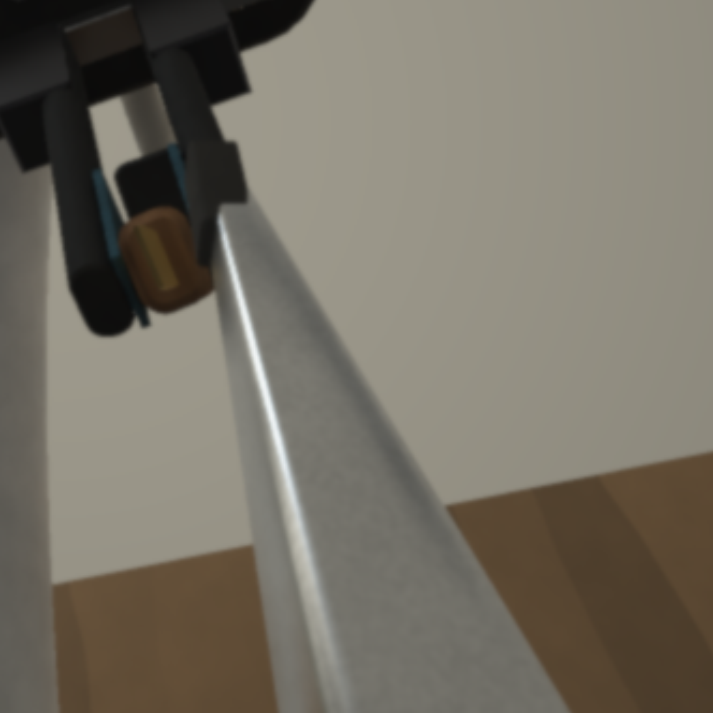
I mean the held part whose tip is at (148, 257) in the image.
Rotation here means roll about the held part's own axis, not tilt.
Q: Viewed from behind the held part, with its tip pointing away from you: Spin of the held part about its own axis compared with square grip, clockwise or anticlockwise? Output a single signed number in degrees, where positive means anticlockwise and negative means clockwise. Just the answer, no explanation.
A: -4
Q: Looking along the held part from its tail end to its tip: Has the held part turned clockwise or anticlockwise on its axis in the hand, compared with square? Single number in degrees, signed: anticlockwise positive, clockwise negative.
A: -4
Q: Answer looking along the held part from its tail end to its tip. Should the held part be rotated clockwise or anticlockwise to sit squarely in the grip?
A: Anticlockwise
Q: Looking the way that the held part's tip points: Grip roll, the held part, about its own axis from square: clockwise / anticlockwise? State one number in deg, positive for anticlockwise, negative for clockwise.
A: -4
